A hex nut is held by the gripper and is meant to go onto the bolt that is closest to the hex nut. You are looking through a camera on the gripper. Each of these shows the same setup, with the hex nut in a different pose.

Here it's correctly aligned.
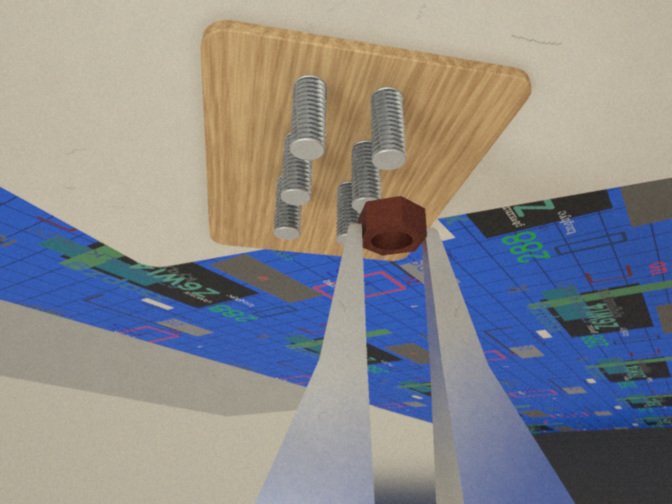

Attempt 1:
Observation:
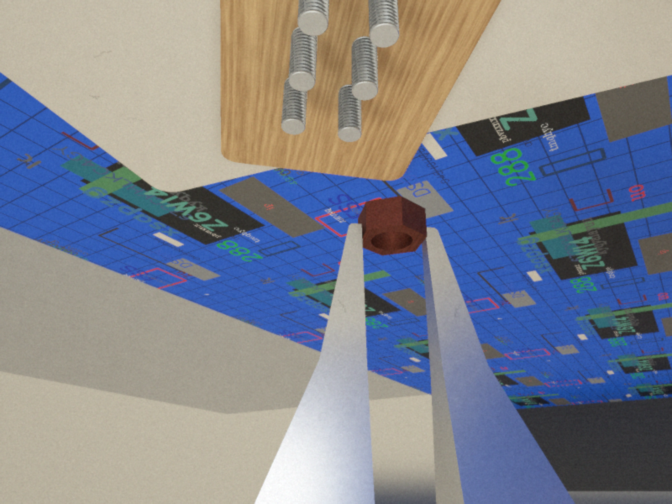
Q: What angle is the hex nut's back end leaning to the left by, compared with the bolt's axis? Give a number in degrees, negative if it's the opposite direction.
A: 0
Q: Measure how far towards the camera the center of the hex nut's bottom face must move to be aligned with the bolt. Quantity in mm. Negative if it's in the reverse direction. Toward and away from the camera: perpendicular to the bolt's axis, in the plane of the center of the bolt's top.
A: 0.0
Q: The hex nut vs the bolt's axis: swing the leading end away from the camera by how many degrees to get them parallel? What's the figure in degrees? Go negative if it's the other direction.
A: 0
